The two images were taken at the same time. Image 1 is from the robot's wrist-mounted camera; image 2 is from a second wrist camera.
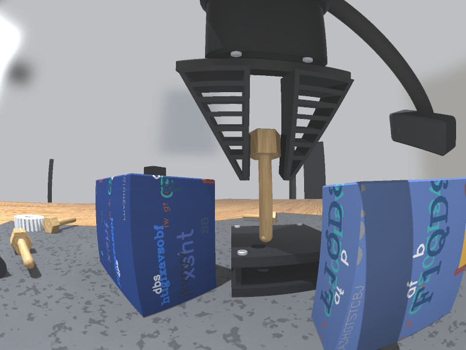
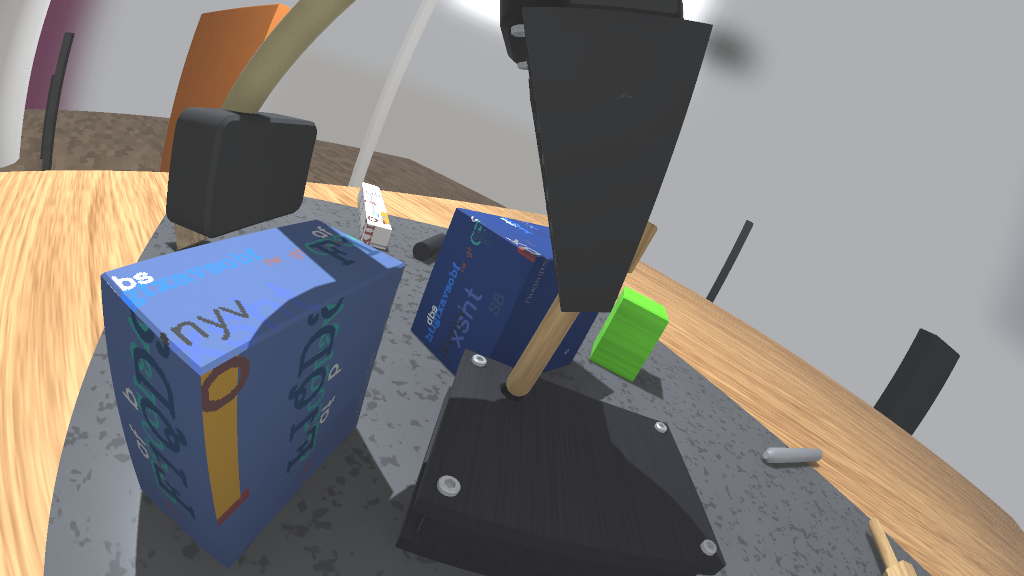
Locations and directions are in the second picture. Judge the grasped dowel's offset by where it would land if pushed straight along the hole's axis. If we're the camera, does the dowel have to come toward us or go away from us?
away from us

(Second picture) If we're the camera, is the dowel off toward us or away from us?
toward us

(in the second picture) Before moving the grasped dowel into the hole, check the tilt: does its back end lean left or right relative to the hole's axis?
right
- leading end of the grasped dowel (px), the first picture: [265, 242]
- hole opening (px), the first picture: [258, 246]
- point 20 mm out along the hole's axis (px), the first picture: [258, 211]
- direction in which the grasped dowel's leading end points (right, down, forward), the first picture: [0.00, 0.99, -0.16]
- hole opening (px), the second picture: [512, 391]
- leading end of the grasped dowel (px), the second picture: [513, 392]
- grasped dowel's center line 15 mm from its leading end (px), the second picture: [537, 354]
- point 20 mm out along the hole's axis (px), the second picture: [539, 340]
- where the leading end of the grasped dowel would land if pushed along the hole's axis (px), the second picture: [510, 398]
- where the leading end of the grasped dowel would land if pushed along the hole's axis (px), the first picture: [265, 246]
